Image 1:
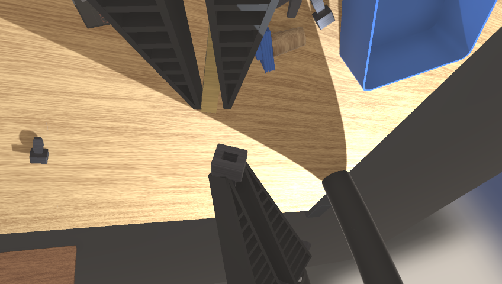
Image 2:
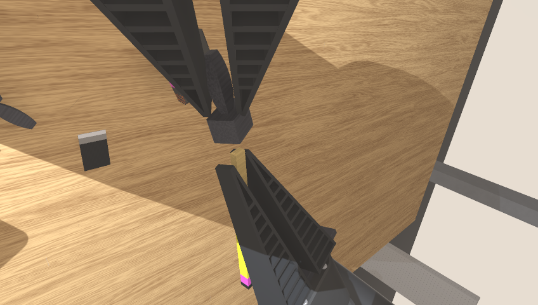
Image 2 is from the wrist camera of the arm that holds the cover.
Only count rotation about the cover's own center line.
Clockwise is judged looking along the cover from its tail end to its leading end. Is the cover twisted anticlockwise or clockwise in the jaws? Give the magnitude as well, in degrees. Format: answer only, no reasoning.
clockwise, 22 degrees

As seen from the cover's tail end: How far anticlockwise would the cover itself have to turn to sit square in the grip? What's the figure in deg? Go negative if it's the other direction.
22
